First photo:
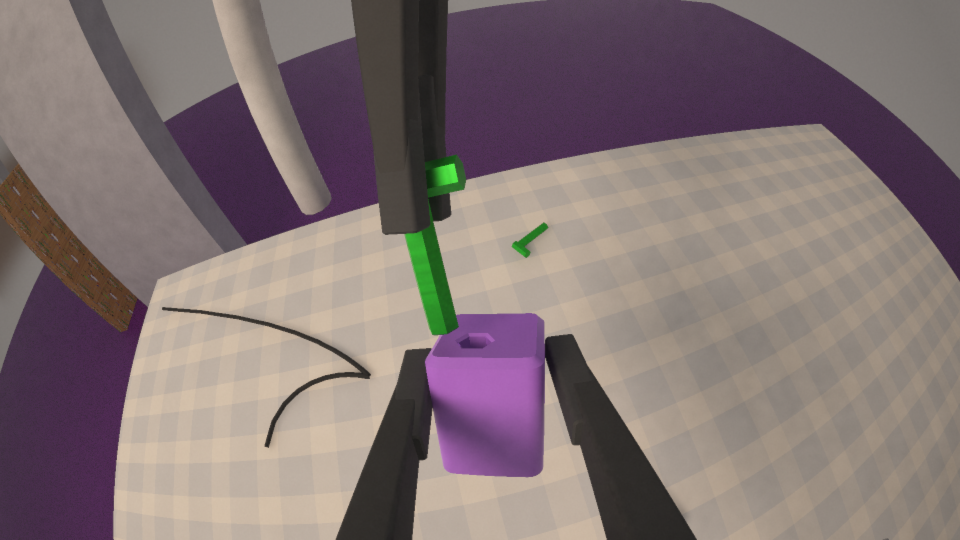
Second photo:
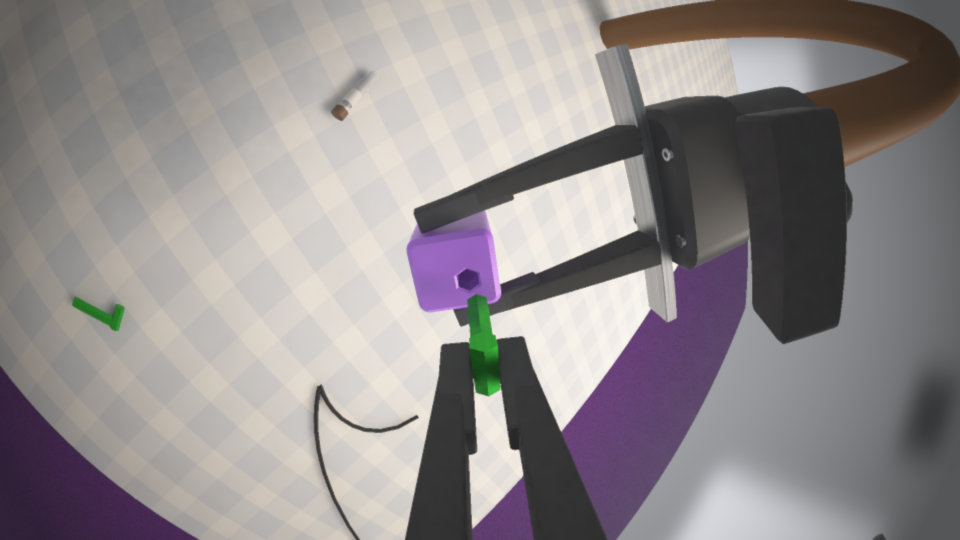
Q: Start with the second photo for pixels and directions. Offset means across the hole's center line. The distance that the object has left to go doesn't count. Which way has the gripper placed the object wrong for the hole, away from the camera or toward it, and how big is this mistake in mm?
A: Away from the camera, 6.6 mm.
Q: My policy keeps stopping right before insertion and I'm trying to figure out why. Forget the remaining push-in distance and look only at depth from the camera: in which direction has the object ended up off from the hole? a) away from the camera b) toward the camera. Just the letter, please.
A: a
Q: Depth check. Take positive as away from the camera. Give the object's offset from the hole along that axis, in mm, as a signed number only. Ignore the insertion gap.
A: +6.6
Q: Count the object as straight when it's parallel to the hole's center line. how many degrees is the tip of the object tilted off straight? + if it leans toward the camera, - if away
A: +8°
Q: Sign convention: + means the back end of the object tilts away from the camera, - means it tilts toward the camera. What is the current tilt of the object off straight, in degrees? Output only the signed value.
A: +8
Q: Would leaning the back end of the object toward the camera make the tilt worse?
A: No
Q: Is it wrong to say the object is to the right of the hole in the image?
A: No
